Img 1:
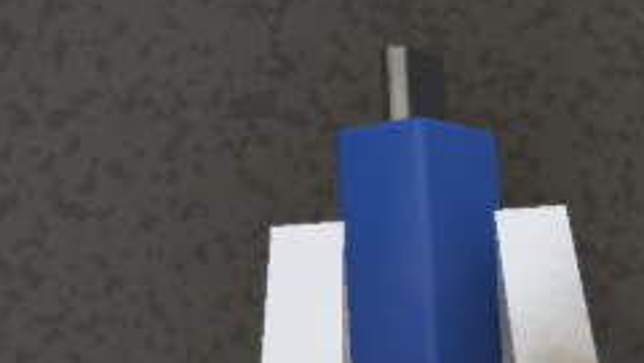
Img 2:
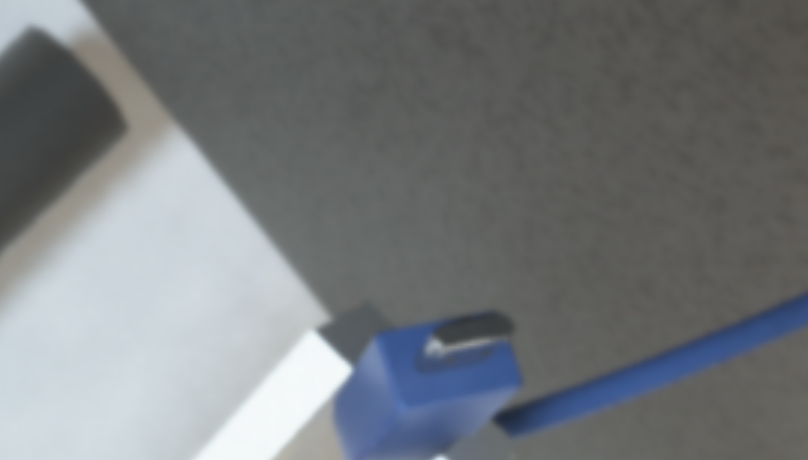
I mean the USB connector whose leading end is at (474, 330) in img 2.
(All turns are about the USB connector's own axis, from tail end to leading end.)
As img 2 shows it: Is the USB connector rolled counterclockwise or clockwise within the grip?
Clockwise
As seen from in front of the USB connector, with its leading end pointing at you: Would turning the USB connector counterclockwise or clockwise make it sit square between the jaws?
Counterclockwise
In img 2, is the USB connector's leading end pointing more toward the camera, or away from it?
Toward
